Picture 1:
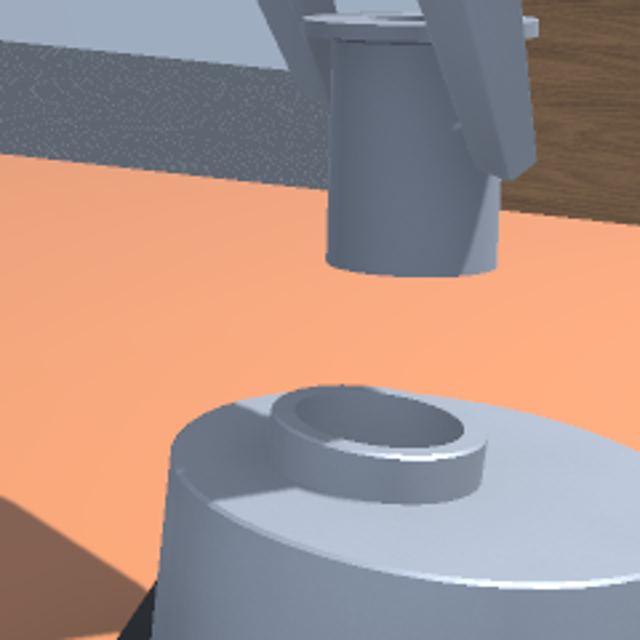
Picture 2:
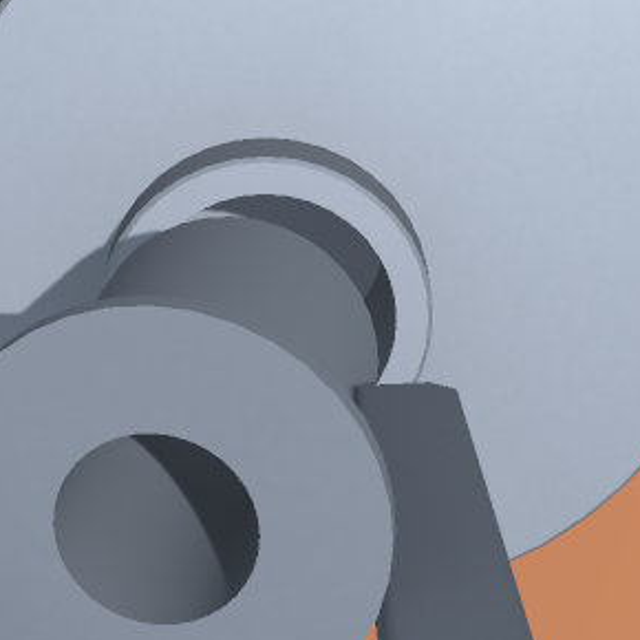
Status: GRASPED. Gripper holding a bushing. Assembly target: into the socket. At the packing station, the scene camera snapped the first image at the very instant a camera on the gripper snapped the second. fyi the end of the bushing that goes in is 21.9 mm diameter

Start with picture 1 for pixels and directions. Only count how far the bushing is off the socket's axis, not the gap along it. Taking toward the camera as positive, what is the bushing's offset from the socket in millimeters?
-4.4 mm
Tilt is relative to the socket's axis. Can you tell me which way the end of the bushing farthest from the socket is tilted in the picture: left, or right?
Left
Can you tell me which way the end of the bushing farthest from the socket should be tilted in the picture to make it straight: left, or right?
Right
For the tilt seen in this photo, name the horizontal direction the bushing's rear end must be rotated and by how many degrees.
Right, 5°
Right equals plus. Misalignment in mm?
1.4 mm
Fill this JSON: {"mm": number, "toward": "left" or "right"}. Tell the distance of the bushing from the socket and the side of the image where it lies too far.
{"mm": 1.4, "toward": "right"}
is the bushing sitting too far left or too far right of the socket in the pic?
too far right
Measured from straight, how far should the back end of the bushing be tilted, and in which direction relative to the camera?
5°, toward the camera
